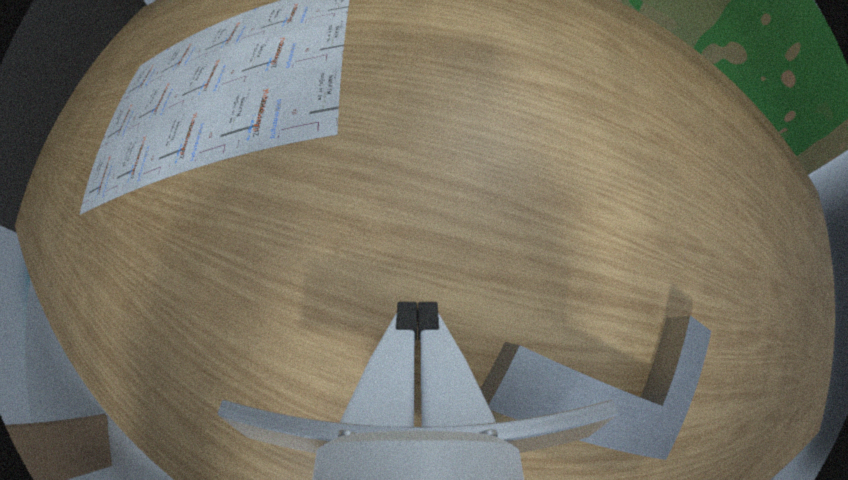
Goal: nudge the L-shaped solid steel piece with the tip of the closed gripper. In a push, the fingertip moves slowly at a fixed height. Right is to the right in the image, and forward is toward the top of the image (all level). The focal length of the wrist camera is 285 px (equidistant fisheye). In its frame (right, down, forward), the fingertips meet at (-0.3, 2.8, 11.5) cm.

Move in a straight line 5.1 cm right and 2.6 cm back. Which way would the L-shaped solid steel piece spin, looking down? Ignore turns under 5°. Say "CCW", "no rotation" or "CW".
no rotation

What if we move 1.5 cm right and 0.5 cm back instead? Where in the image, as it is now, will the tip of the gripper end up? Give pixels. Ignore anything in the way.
(453, 319)

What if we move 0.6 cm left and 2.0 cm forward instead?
(404, 258)

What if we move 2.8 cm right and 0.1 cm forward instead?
(483, 303)
